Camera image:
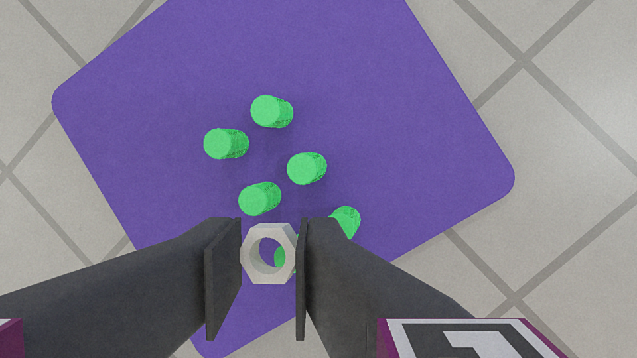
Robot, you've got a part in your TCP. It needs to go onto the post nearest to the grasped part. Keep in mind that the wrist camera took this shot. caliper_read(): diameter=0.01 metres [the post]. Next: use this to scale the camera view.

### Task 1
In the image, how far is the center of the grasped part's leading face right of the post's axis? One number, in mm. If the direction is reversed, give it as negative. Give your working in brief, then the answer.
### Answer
Leading end at [275, 249], post at [288, 259]
Gap along the axis ≈ 7.3 mm
Pushed straight on, it lands at [282, 244]
Its miss has a component of 5.9 px left
Scale that way ≈ 3.08 px/mm
Offset = 5.9 / 3.08 = 1.9 mm
So: -1.9

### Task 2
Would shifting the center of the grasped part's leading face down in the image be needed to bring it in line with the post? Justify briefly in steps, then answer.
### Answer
Leading end at [275, 249], post at [288, 259]
Gap along the axis ≈ 7.3 mm
Pushed straight on, it lands at [282, 244]
Its miss has a component of 14.3 px up in the image
Scale that way ≈ 3.13 px/mm
Offset = 14.3 / 3.13 = 4.6 mm
So: Yes
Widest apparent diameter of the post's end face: 31 px
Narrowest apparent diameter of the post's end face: 29 px
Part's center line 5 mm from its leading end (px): [270, 253]
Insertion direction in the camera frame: [0.19, -0.07, 0.98]
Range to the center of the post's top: 15.3 cm
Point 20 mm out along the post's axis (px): [269, 276]
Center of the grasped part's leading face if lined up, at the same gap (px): [282, 264]
